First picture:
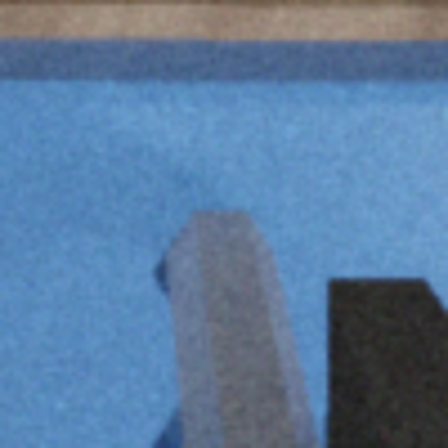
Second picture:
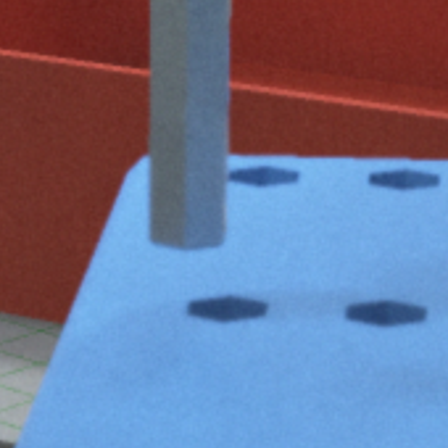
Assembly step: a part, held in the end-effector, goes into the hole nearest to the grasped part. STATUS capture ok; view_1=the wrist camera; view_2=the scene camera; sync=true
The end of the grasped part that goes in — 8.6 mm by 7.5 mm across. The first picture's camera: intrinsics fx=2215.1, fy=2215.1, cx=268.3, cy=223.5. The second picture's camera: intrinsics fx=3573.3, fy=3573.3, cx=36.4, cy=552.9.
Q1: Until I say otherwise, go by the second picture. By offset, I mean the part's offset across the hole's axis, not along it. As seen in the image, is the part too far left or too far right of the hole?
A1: Too far left

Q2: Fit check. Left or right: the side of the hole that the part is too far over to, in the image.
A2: Left

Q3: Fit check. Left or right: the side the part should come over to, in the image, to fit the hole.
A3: Right

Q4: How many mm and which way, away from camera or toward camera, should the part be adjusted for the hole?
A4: 0.9 mm toward the camera.

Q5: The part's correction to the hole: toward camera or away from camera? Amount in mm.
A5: Toward camera, 0.9 mm.

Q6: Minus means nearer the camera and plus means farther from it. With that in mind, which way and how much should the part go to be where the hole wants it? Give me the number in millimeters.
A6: -0.9 mm
